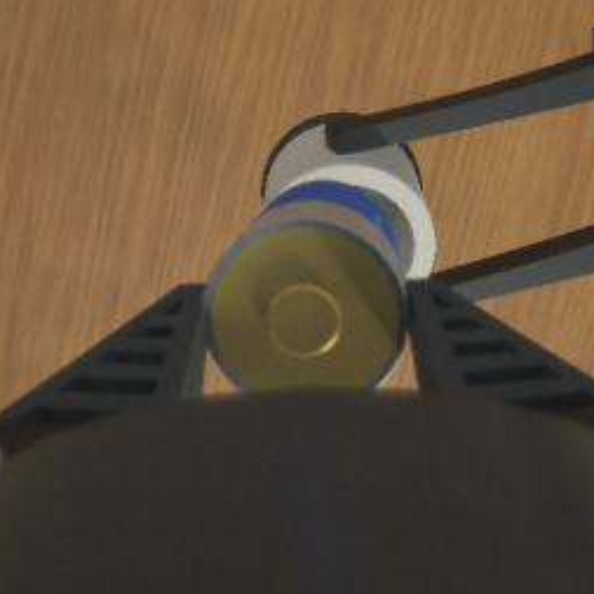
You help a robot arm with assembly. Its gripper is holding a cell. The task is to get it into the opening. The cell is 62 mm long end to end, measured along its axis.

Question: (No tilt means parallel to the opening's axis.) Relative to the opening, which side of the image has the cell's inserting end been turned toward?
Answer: Right

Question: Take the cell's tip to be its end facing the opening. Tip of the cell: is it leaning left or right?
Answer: Right.

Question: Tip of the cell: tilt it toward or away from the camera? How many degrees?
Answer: Toward, 14°

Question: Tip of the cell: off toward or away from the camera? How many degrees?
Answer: Away, 14°

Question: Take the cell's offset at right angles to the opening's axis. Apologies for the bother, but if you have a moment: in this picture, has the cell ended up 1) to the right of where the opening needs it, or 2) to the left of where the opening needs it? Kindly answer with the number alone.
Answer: 2

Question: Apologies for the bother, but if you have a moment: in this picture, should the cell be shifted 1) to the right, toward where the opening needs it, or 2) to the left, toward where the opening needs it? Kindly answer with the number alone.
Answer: 1

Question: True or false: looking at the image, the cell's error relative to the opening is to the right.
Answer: False

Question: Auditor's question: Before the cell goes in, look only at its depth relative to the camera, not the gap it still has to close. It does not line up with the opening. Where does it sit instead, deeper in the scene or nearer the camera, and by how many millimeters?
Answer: Nearer the camera, 5.8 mm
